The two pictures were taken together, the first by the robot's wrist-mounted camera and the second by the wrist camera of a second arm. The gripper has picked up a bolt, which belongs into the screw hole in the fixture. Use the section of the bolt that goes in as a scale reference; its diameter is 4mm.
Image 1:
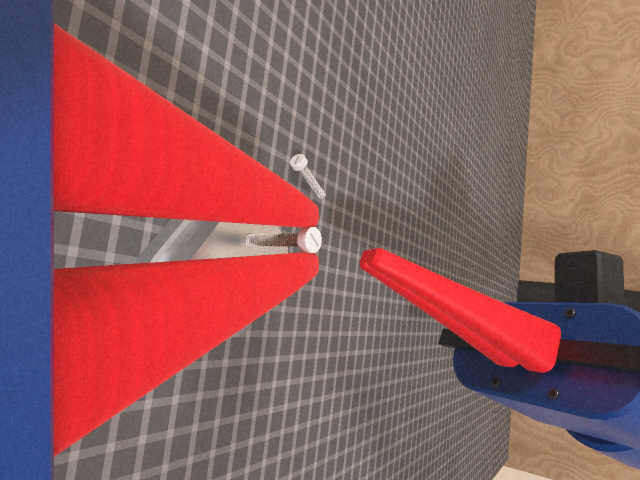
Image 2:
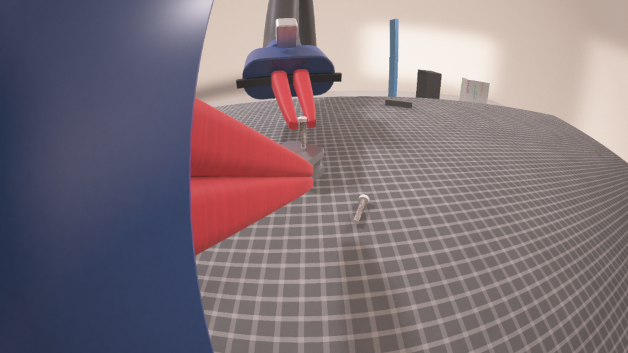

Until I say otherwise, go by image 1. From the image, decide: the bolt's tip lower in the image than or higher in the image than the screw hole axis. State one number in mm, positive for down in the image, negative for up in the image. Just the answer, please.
+0.2
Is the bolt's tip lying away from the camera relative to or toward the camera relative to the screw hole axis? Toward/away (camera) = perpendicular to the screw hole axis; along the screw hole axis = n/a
toward
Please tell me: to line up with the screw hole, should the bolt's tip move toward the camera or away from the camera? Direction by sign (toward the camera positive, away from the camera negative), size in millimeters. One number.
-2.2
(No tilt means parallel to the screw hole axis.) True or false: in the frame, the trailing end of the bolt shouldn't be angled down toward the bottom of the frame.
False
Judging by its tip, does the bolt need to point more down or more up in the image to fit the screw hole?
up
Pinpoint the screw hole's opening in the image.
[249, 239]
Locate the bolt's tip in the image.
[249, 240]
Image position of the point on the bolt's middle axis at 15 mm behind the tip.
[284, 240]
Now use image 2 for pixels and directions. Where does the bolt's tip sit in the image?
[303, 147]
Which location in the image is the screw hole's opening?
[304, 150]
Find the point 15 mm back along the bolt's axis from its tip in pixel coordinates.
[302, 130]
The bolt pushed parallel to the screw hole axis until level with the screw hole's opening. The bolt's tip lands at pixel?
[303, 149]
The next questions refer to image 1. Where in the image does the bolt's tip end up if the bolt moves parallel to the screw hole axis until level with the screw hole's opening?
[244, 239]
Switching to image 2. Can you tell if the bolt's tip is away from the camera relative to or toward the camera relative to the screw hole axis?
away
